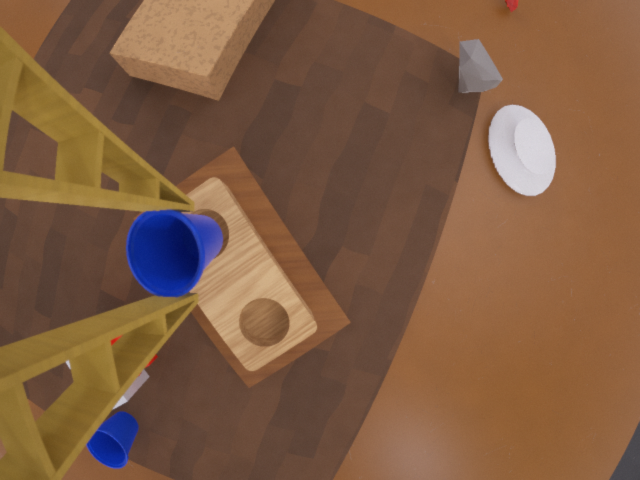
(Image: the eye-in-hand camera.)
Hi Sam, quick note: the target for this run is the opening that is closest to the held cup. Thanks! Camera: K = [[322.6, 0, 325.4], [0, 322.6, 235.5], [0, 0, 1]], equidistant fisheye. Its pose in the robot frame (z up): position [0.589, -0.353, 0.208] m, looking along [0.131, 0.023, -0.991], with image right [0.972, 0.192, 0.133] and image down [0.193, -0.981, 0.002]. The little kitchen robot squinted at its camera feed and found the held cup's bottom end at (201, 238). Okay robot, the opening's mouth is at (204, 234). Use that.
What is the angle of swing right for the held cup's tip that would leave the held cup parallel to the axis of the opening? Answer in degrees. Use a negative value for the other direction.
-9

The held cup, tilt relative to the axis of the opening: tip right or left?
Right

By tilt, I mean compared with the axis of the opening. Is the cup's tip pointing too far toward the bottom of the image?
No

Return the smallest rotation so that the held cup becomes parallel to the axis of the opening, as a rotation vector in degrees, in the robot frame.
[-10, 7, 0]

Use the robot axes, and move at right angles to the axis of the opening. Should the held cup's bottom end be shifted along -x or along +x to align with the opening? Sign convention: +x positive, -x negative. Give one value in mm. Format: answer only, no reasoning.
-4.3

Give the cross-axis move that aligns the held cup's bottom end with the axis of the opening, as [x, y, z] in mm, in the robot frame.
[-4.3, 0.9, 0.0]

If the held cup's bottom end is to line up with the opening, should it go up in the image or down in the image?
Up

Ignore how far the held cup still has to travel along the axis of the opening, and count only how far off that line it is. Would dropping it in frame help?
No

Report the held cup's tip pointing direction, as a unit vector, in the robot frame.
[0.13, 0.17, -0.98]

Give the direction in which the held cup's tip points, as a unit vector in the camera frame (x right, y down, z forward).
[0.03, -0.15, 0.99]

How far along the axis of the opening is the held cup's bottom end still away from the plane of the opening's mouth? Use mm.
Can't tell exactly from nearly end-on: probably 5 to 24 mm. A side view would help.

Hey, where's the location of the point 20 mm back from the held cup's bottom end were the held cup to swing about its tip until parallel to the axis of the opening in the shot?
(190, 238)

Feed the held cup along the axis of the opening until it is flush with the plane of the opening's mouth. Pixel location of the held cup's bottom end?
(211, 237)

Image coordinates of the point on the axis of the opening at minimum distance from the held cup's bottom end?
(193, 234)
